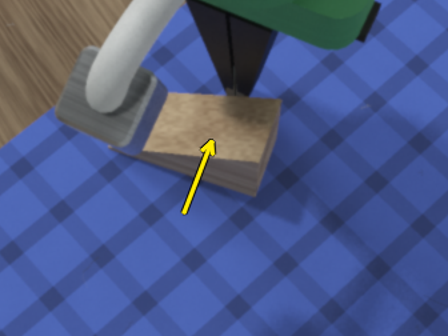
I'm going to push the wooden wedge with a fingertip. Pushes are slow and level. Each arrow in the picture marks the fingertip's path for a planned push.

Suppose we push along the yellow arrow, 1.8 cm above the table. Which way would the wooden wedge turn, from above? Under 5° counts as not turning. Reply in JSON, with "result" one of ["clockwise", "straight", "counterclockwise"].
{"result": "straight"}
